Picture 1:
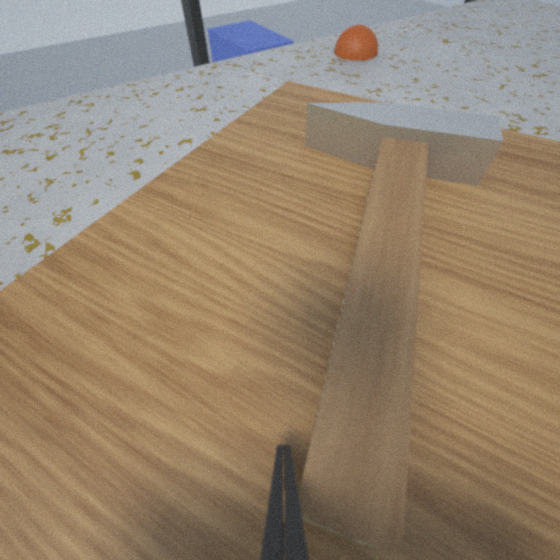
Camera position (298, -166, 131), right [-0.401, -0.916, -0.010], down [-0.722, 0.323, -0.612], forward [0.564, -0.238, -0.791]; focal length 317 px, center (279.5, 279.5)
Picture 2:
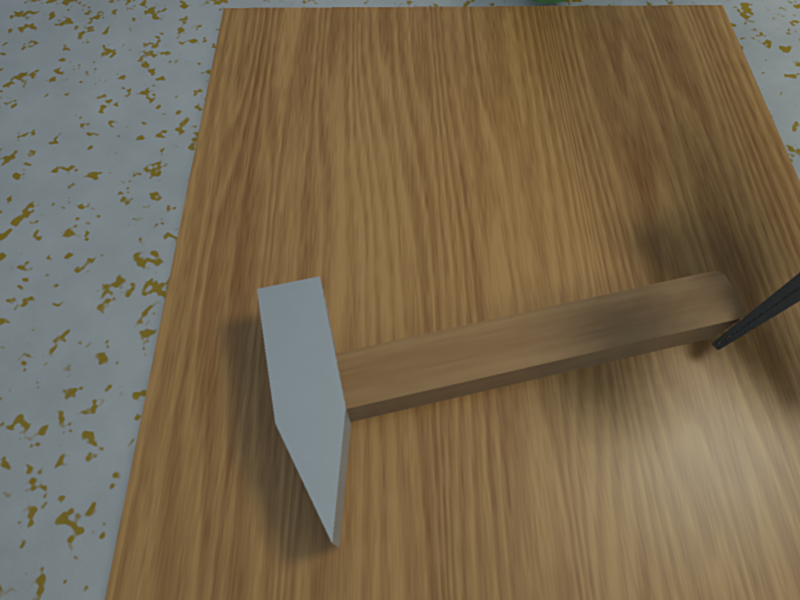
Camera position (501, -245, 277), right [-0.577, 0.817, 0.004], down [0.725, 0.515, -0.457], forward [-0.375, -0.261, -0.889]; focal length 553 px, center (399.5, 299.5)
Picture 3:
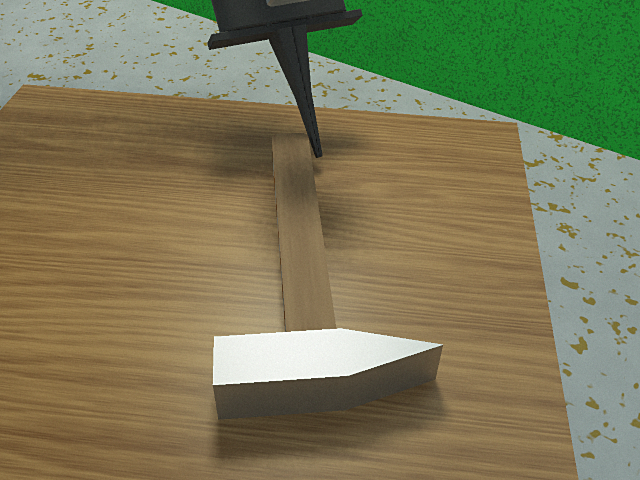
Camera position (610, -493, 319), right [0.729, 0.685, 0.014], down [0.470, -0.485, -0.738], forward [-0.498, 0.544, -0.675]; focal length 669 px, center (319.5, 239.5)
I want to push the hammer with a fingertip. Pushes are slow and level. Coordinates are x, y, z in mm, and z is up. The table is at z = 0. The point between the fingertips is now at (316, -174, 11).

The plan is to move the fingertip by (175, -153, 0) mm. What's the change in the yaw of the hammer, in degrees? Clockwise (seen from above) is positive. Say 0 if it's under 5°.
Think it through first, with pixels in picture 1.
The push goes from (283, 450) to (372, 125).
In picture 1, it goes mostly up.
The center of mass is at (407, 150). Projected to the push's height, it's at (405, 156).
The push's line passes left of the center of mass.
Pushing up, left of the center of mass, turns it clockwise.
Answer: 27

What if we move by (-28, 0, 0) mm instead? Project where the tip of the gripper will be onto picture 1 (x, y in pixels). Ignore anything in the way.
(323, 552)
